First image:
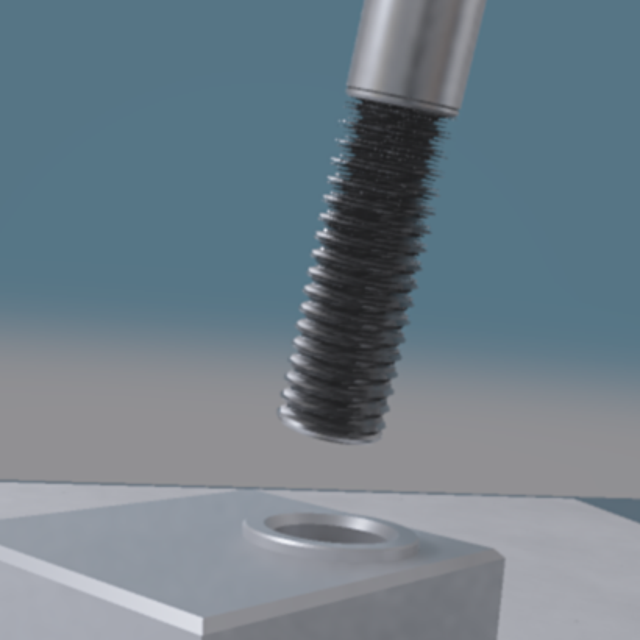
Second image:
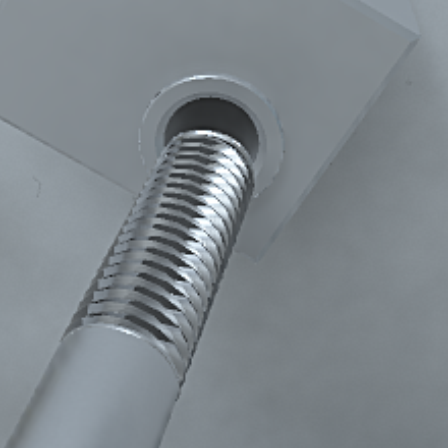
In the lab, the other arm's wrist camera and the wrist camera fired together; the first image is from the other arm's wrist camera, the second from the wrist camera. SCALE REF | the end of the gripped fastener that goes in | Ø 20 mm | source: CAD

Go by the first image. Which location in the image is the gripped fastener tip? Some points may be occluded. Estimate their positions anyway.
(328, 427)
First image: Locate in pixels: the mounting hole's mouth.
(331, 527)
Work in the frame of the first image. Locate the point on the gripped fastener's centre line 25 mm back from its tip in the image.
(359, 292)
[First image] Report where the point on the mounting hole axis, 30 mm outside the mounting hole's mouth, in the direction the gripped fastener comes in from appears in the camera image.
(346, 361)
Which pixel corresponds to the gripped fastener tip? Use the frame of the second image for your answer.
(208, 169)
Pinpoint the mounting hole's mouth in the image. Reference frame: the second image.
(210, 145)
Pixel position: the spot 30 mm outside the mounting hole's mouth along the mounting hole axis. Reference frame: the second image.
(193, 206)
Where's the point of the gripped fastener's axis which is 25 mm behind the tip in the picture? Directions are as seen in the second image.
(175, 243)
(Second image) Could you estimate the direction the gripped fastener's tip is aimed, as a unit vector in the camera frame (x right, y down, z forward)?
[0.29, -0.55, 0.78]
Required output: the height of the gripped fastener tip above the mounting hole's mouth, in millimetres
17.8
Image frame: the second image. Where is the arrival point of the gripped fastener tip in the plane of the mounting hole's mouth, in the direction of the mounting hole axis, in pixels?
(217, 136)
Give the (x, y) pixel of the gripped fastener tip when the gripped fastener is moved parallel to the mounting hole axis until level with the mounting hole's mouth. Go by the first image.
(320, 524)
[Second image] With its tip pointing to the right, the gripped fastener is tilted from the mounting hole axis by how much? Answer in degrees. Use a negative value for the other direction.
5
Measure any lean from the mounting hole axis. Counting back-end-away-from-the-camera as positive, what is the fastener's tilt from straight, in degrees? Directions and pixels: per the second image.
10 degrees
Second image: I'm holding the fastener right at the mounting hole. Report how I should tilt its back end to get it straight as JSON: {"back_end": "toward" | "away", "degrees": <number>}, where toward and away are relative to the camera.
{"back_end": "toward", "degrees": 10}
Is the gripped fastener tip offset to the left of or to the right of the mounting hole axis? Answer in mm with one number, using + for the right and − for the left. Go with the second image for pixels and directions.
0.9
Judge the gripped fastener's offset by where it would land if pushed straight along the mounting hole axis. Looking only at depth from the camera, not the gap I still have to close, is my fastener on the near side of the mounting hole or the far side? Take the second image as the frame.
It's on the near side.
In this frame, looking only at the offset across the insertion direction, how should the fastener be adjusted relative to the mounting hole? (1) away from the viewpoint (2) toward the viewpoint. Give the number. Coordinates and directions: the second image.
1
